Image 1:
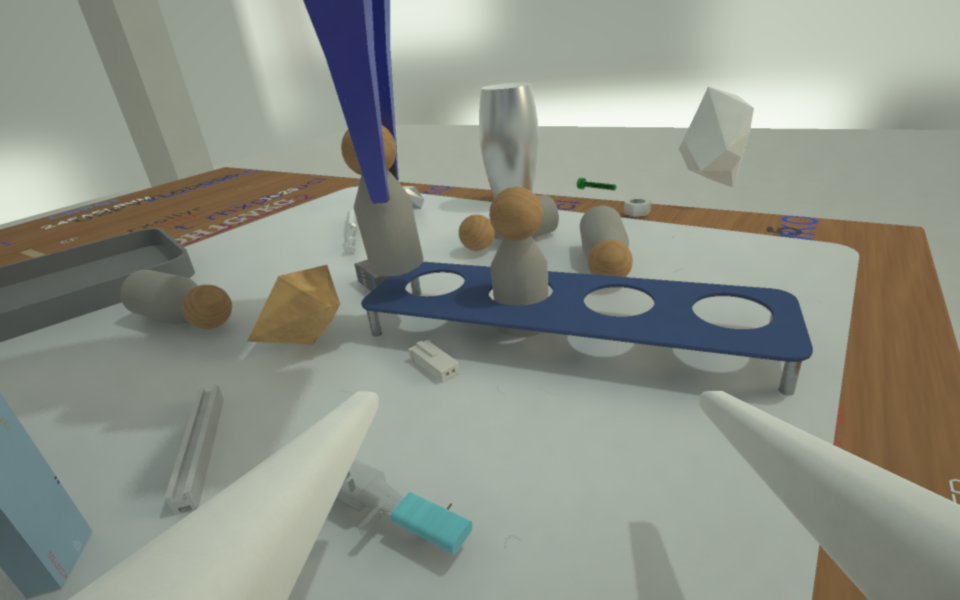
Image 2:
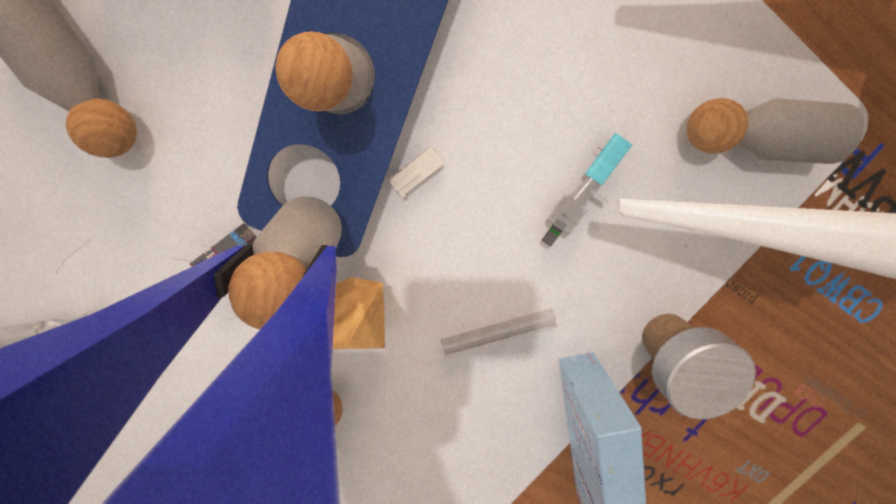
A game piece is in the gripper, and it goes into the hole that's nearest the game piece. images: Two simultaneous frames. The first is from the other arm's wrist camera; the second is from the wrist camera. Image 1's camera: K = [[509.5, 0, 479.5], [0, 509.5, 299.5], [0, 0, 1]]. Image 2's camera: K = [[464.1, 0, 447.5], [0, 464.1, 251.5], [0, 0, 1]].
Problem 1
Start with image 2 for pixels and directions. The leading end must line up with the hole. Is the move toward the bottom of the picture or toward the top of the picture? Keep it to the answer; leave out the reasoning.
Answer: up
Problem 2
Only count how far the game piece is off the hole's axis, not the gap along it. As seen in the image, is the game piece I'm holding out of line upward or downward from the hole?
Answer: downward
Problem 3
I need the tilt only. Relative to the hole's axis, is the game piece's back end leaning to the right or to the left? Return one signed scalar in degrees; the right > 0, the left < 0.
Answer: 1.4
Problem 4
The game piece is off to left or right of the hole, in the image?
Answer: Right
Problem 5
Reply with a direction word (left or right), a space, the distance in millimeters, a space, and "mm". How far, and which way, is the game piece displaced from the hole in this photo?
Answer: right 3.5 mm
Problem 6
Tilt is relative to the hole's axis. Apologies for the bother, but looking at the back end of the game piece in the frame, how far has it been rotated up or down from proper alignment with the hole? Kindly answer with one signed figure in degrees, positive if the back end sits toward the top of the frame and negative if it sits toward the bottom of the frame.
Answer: -3.1°
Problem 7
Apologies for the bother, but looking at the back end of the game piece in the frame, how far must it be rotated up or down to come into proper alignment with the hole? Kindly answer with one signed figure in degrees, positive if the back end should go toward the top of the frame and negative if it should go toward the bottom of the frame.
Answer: +3.1°
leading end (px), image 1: (397, 264)
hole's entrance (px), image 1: (434, 282)
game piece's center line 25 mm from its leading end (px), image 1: (385, 214)
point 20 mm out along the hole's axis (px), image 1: (429, 243)
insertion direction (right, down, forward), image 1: [0.09, 0.88, 0.47]
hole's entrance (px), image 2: (303, 180)
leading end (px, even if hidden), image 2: (309, 226)
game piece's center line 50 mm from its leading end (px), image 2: (275, 284)
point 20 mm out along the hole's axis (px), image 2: (290, 191)
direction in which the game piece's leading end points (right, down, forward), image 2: [-0.07, -0.39, 0.92]
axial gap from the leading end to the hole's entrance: 12.4 mm
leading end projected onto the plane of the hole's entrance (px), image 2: (316, 218)
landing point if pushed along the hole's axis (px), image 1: (401, 288)
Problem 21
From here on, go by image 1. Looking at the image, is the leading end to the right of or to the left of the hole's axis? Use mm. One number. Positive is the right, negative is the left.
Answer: -16.2
